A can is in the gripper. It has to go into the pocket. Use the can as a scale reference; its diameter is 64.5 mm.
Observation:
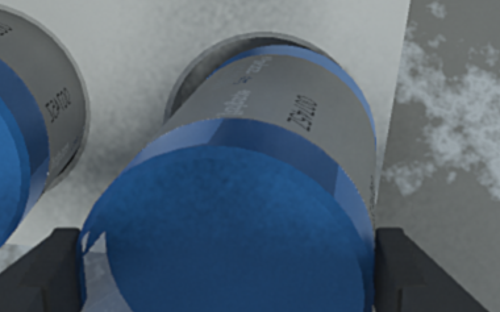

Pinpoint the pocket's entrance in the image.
[263, 135]
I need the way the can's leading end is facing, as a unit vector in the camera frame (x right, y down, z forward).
[0.13, -0.40, 0.91]
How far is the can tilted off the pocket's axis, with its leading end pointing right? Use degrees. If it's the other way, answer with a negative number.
8
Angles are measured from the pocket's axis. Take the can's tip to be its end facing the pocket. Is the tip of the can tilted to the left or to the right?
The tip is tilted to the right.
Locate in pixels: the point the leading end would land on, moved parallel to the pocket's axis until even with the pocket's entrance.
[280, 134]
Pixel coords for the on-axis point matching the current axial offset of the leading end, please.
[263, 139]
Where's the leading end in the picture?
[280, 139]
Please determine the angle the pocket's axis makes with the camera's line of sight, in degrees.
15°
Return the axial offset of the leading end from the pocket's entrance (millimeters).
6.3 mm
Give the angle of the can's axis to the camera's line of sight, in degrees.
17°
